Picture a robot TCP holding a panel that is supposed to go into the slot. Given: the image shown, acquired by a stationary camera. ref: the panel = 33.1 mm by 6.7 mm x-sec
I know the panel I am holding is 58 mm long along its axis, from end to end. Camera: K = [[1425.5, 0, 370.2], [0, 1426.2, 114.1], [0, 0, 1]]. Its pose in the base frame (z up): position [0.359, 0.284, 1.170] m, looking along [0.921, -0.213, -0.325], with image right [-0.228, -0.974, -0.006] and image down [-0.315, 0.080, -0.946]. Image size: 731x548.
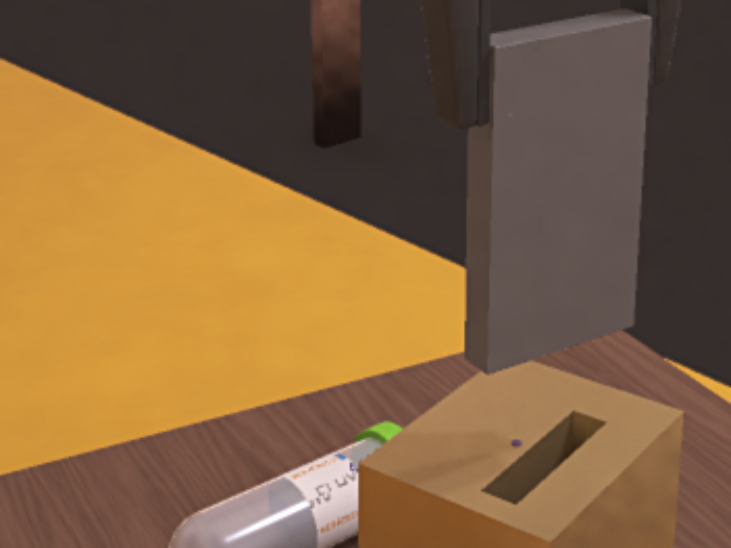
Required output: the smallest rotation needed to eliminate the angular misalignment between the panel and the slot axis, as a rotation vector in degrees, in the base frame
[0, 0, 0]

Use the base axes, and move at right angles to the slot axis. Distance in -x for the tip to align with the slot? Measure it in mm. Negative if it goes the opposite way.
-1.7
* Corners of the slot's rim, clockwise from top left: [480, 490], [573, 410], [607, 422], [516, 505]
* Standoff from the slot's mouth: 24.1 mm

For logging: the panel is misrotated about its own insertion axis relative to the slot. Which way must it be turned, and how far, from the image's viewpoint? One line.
counterclockwise 21 degrees

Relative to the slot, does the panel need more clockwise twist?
No.
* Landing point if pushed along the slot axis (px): [546, 460]

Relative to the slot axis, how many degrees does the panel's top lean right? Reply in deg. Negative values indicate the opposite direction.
0

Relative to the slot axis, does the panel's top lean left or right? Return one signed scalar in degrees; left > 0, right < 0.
0

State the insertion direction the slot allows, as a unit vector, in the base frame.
[0.00, 0.00, -1.00]
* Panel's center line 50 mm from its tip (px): [561, 73]
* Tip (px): [550, 342]

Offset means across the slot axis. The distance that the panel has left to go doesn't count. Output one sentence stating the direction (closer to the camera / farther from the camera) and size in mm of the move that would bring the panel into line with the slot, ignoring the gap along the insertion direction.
Move it 1.8 mm farther from the camera.
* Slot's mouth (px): [546, 455]
